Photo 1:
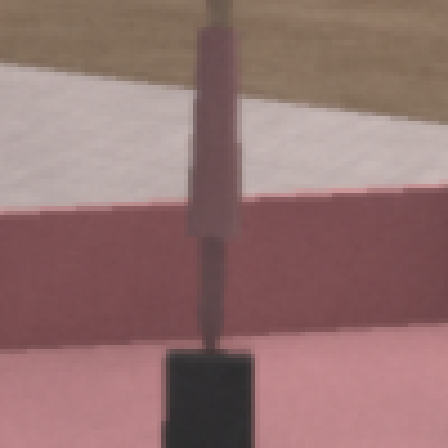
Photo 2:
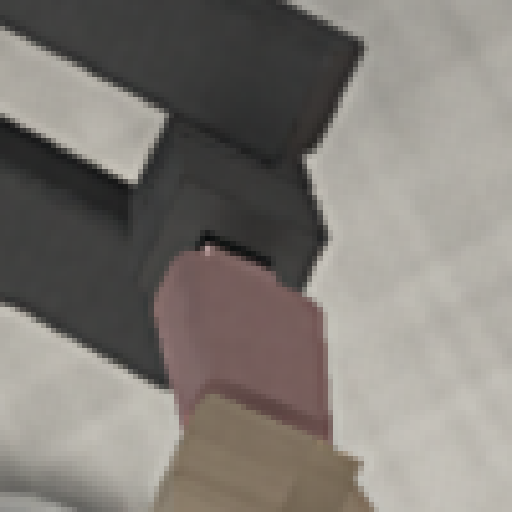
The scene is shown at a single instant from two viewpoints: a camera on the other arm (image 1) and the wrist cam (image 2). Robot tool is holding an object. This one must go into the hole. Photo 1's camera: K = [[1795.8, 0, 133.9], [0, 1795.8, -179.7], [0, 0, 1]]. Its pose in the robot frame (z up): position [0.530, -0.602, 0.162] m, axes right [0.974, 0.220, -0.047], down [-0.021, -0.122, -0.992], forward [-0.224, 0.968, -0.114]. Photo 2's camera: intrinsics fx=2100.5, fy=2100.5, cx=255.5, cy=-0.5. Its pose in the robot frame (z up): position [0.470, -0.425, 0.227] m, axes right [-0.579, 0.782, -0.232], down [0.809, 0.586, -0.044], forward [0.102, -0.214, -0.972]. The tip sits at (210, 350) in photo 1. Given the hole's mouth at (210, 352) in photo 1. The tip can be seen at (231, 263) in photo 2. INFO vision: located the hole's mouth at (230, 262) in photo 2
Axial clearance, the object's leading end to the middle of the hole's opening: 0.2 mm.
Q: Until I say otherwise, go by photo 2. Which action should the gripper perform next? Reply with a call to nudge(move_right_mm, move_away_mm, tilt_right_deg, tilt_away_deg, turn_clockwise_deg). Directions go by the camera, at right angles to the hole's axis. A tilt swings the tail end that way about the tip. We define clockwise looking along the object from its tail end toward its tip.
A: nudge(-0.1, 0.0, 0, 0, 0)
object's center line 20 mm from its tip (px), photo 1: (216, 133)
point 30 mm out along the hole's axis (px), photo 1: (217, 30)
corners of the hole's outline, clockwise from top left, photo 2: (203, 229), (274, 259), (256, 296), (186, 265)
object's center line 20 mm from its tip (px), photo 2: (247, 369)
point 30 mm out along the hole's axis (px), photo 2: (256, 431)
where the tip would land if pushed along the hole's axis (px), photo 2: (231, 262)
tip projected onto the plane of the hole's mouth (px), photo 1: (210, 352)
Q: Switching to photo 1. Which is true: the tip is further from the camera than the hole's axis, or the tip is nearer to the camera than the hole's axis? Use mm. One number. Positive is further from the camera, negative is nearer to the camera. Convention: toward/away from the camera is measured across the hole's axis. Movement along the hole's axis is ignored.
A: 0.1
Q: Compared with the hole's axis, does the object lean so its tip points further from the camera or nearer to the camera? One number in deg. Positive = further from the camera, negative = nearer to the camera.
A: 0
